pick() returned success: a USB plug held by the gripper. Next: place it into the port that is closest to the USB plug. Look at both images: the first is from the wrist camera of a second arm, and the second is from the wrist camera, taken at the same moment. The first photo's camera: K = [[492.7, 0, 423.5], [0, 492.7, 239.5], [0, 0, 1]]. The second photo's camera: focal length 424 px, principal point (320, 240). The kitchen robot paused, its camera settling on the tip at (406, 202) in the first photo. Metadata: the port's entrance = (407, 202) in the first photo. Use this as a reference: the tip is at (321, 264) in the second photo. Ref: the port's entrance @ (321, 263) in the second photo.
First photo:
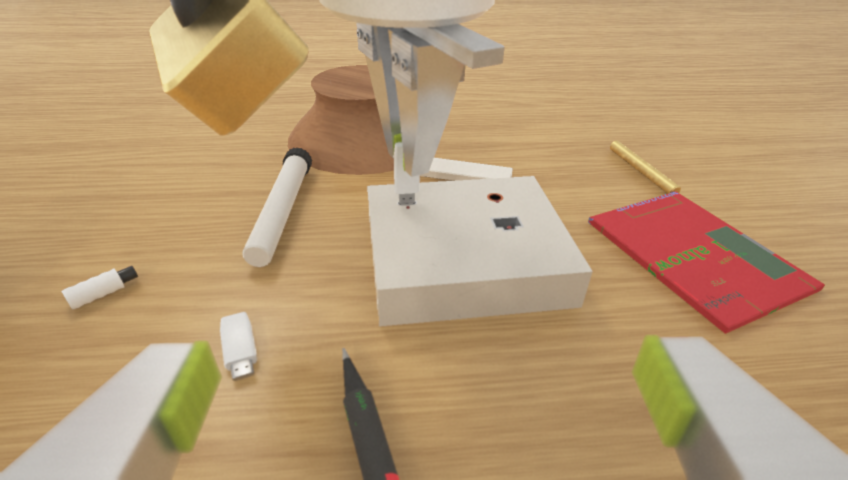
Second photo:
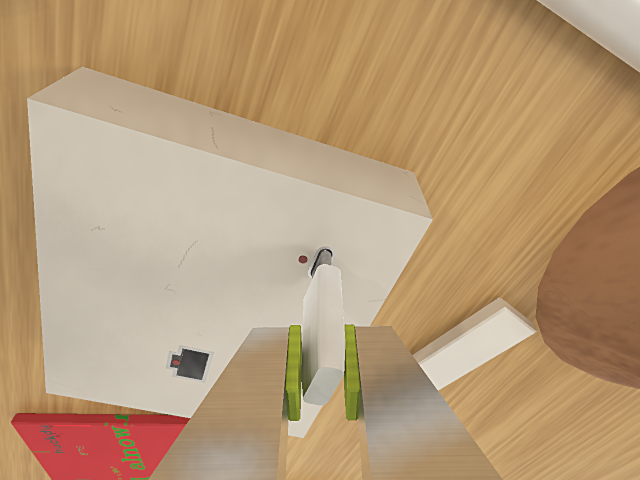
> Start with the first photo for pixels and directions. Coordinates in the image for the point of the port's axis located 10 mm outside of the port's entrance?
(406, 186)
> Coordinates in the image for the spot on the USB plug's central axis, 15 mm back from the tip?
(406, 177)
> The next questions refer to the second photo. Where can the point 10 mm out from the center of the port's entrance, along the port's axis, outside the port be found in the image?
(321, 293)
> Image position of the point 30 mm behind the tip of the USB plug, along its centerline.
(322, 374)
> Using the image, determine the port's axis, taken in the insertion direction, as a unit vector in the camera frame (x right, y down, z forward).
[-0.01, -0.59, 0.81]
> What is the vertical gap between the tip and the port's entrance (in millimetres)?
0.2 mm
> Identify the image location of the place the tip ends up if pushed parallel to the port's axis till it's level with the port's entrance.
(321, 263)
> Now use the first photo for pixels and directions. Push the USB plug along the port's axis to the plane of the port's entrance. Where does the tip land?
(406, 202)
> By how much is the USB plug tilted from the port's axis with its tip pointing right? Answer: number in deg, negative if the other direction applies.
0
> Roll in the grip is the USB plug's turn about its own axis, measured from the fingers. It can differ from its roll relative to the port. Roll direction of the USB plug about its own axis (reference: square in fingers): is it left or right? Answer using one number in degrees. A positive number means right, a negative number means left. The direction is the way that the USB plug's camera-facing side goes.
-19
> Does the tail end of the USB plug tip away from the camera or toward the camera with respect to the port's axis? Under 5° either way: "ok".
ok
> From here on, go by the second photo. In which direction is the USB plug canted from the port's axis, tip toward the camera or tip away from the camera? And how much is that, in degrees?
0°
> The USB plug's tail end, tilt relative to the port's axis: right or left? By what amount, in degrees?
0°
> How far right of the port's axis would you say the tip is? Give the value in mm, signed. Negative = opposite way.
0.0
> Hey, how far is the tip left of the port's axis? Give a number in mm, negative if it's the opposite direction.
0.0
